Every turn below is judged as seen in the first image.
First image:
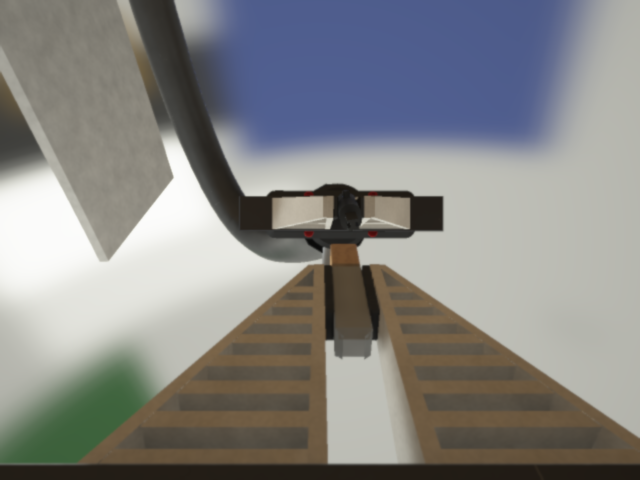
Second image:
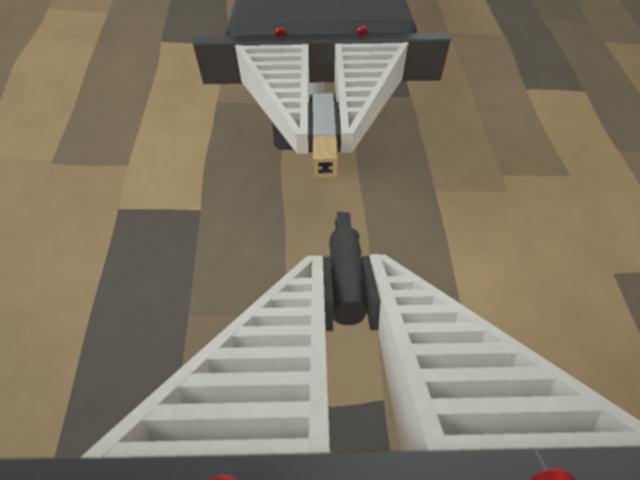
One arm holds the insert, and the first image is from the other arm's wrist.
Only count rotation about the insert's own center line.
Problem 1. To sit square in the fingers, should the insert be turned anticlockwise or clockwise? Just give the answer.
Clockwise

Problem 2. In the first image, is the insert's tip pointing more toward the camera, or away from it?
Toward
